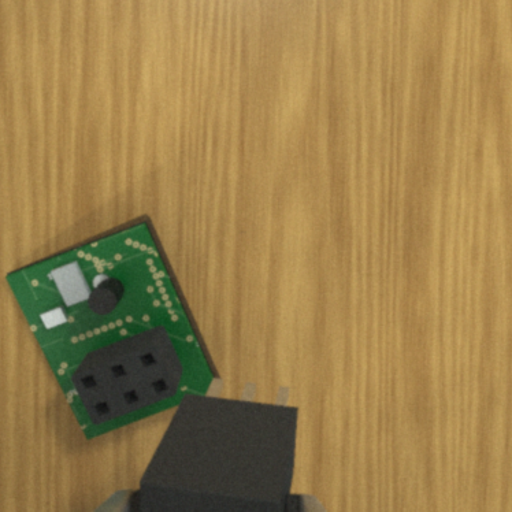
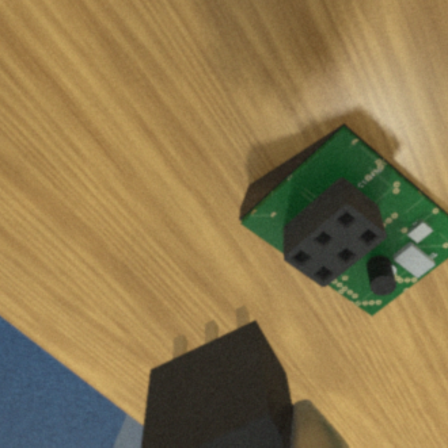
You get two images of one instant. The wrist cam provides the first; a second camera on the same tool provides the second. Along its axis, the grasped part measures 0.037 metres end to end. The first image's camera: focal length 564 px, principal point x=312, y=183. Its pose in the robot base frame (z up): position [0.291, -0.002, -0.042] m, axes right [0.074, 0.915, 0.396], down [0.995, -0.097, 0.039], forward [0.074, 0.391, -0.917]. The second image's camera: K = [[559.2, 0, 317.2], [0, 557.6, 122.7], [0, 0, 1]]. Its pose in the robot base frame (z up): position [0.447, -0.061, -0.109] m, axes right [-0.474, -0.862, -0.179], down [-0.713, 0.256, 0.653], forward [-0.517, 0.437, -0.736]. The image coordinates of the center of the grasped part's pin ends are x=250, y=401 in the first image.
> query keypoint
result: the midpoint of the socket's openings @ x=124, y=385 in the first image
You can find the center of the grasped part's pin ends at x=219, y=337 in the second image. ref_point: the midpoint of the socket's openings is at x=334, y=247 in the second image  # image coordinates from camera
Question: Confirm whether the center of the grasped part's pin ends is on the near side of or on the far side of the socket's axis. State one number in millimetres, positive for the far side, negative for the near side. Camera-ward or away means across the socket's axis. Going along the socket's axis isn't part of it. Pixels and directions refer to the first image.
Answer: -10

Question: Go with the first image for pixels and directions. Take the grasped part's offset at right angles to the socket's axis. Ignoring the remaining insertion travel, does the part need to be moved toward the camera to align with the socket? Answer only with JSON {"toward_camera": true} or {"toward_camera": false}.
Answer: {"toward_camera": false}

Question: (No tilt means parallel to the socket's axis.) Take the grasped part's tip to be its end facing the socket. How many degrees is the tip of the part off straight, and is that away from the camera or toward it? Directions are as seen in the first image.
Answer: 7°, toward the camera

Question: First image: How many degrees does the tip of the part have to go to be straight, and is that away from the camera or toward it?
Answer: 7°, away from the camera

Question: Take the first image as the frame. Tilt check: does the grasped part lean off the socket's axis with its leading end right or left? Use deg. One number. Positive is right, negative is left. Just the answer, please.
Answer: 9

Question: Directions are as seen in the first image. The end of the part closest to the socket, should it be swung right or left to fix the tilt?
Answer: It should be swung left.

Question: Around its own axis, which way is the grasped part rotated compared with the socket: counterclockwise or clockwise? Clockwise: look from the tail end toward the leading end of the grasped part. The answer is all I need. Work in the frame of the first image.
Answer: Clockwise

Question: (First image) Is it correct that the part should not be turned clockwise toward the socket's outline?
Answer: Yes

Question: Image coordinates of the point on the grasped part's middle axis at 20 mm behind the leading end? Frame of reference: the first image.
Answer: x=230, y=461

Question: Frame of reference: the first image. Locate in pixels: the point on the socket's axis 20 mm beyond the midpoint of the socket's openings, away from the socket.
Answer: x=102, y=431

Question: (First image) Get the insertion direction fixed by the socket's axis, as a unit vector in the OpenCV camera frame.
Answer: [-0.08, -0.17, 0.98]

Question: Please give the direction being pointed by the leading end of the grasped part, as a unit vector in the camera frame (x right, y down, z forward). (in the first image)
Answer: [0.10, -0.25, 0.96]

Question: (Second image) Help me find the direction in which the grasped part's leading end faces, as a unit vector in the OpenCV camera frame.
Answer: [-0.19, -0.31, 0.93]

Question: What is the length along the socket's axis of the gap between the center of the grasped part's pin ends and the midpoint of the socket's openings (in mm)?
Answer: 13

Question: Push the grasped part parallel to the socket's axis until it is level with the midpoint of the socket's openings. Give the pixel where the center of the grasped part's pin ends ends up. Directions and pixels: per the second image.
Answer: x=223, y=298

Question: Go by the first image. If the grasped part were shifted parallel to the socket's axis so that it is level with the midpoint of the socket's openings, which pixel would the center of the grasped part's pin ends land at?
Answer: x=251, y=374
